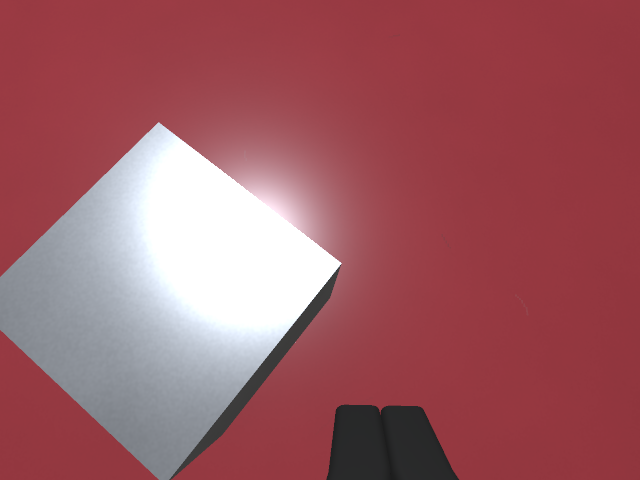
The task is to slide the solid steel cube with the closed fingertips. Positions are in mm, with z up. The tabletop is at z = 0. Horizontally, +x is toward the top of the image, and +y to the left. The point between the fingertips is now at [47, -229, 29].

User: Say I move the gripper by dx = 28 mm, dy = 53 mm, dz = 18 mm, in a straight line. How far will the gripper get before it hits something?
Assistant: About 19 mm
